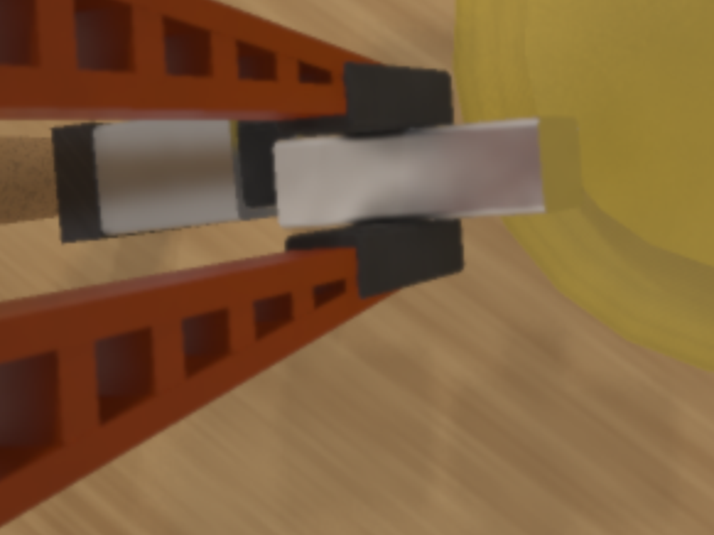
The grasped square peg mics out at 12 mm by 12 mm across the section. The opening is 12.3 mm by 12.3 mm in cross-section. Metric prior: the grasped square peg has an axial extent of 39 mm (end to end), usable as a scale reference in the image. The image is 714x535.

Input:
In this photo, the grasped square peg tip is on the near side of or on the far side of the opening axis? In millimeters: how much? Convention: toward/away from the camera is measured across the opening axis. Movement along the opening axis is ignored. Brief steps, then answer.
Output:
Tip at (306, 182), opening at (270, 161)
Gap along the axis ≈ 4.8 mm
Pushed straight in, it lands at (276, 186)
Its miss has a component of 3.0 px to the far side
Scale that way ≈ 4.66 px/mm
Offset = 3.0 / 4.66 = 0.6 mm
Final answer: Far side, 0.6 mm

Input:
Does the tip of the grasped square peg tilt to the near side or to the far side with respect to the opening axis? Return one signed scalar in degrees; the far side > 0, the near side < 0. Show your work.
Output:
If it were straight, the grasped square peg would be seen about 55° from end-on
It's seen about 51° from end-on
Its rear end leans 55 - 51 = 4° to the near side, so its tip points to the far side
Final answer: 4

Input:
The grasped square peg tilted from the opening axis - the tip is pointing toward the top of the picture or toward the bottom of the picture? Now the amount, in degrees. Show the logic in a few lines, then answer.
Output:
Tip at (306, 182)
30 mm back along its center line: (498, 167)
If it were straight, that would be at (504, 159)
The difference has a component of 7.5 px toward the bottom of the picture
At about 7.59 px/mm, that's 7.5 / 7.59 = 1.0 mm
Its rear end leans asin(1.0 / 30) = 2° that way, so its tip points toward the top of the picture
Final answer: Up, 2°

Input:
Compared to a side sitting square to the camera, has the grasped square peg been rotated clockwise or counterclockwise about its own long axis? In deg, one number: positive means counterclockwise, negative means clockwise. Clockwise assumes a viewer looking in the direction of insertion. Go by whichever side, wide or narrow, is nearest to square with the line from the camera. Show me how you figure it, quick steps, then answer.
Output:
Across its tip, its midline runs from (303, 139) to (309, 225)
Square to the camera, that would run from (304, 139) to (309, 225)
So it's rolled about 0°
Final answer: 0

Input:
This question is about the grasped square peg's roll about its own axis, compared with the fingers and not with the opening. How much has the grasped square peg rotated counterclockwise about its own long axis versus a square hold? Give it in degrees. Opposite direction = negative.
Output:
0
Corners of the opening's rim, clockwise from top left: (236, 118), (294, 118), (302, 202), (245, 209)
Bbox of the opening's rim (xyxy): [236, 118, 302, 209]
